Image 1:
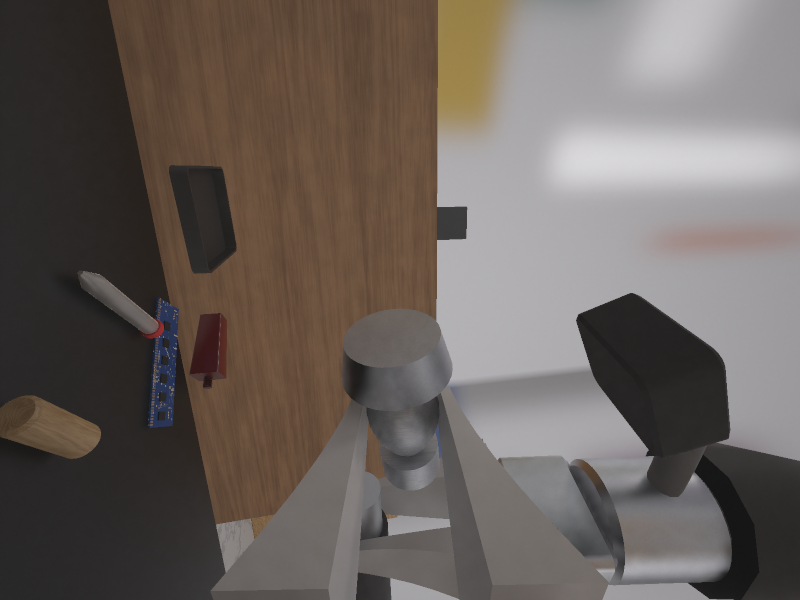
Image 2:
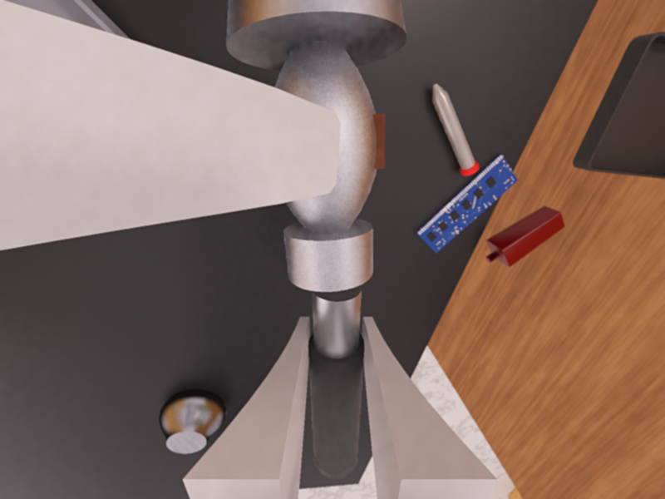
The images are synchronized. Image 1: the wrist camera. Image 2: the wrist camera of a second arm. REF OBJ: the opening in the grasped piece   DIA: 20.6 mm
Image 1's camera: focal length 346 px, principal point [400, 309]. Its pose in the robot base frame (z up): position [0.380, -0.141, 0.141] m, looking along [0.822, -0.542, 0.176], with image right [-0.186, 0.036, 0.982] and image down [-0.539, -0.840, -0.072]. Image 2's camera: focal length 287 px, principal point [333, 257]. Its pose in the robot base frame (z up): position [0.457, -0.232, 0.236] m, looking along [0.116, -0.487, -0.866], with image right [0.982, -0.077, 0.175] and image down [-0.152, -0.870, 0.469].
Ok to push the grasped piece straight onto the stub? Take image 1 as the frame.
No. Tilt the grasped piece's rear end 6.1 degrees right and 2.5 degrees to the far side, pivoting on its leading end. Move the grasped piece 23.5 mm left and 3.8 mm to the far side. Then slide it straight on.
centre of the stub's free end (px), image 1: [359, 489]
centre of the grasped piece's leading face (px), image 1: [411, 463]
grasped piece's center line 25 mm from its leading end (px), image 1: [405, 424]
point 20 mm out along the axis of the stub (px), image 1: [356, 460]
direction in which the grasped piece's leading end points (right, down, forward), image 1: [0.11, 0.85, 0.52]
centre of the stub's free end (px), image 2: [336, 287]
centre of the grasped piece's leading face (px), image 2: [330, 272]
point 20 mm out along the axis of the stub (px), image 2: [337, 240]
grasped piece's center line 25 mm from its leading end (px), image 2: [325, 183]
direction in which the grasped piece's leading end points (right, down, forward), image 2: [0.05, 0.93, 0.36]
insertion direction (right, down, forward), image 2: [0.00, 0.89, 0.45]
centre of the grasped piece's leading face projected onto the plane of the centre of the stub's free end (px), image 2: [330, 327]
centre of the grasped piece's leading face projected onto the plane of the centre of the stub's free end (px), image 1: [411, 493]
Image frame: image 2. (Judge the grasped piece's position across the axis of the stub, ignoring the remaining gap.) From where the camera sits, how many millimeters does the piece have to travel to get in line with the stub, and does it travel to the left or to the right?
2.0 mm, to the right
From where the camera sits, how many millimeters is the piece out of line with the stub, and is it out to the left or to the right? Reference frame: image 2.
2.0 mm, to the left
